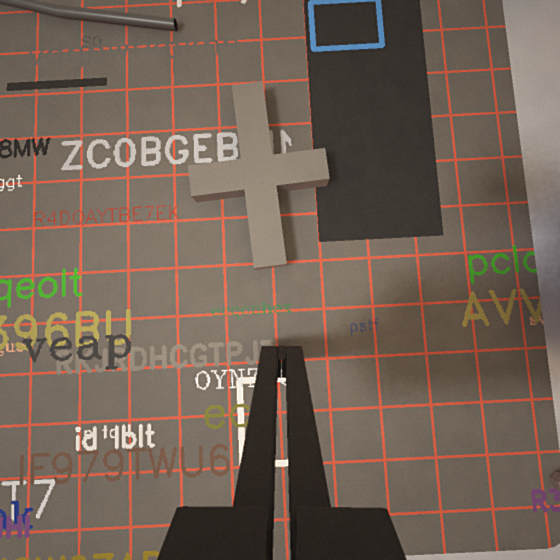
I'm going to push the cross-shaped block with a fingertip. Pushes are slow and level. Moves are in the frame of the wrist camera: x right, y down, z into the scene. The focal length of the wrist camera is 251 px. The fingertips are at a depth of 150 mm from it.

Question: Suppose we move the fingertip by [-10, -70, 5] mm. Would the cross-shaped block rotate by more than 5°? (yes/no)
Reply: no

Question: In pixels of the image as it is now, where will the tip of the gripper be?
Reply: [266, 238]

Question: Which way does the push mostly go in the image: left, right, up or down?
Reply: up

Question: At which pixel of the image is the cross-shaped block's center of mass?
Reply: [259, 176]

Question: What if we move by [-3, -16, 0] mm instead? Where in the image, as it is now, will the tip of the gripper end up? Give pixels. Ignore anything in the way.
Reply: [276, 326]

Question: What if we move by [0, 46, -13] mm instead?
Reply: [281, 444]

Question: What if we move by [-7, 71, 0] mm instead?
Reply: [269, 471]

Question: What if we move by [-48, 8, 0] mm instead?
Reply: [201, 367]
